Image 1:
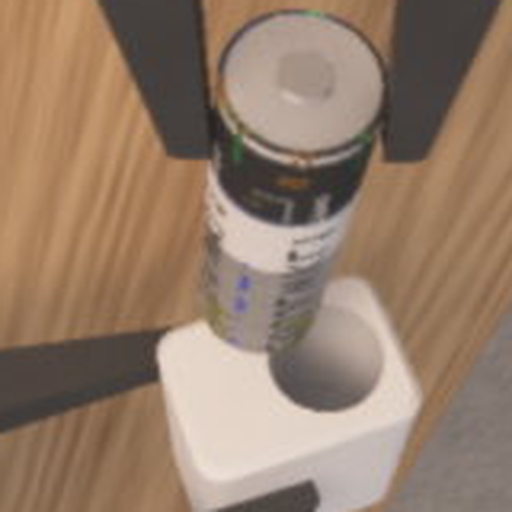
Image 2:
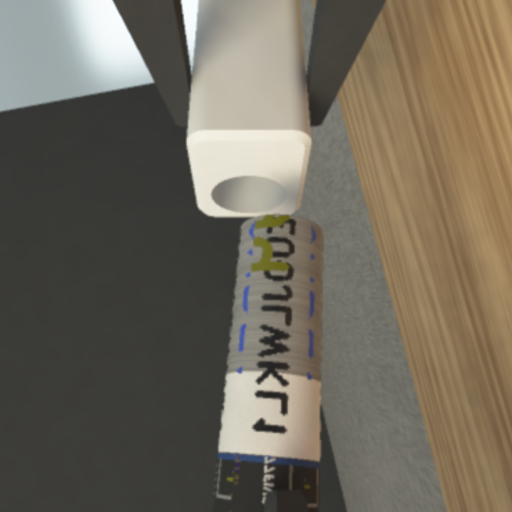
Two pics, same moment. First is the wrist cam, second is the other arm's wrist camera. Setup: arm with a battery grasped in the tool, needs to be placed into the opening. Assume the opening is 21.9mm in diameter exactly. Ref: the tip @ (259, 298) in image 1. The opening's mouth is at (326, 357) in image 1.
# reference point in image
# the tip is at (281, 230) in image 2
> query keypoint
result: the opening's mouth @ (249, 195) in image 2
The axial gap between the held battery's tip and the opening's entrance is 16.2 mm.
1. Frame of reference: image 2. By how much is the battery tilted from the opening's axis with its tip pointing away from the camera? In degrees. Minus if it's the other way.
-2.0
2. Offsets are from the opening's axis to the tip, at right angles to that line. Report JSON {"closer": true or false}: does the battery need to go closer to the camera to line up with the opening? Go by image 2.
{"closer": false}
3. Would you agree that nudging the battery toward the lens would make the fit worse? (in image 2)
Yes
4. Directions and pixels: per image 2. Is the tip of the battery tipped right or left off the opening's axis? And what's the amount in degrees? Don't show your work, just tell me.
4.9 degrees right
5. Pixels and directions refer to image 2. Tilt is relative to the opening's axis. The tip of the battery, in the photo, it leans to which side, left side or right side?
right
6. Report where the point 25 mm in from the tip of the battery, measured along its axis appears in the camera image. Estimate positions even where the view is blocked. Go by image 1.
(271, 237)
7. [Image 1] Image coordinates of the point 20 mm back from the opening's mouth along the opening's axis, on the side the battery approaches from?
(333, 311)
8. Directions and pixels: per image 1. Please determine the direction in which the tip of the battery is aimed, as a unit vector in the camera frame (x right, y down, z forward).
[-0.12, 0.38, 0.92]
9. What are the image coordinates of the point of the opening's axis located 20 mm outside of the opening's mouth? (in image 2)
(248, 260)
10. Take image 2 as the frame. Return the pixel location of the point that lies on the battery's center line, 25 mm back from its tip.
(276, 330)
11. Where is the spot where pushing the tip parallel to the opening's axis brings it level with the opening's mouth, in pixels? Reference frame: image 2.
(279, 176)
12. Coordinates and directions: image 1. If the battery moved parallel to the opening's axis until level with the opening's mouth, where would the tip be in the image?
(258, 335)
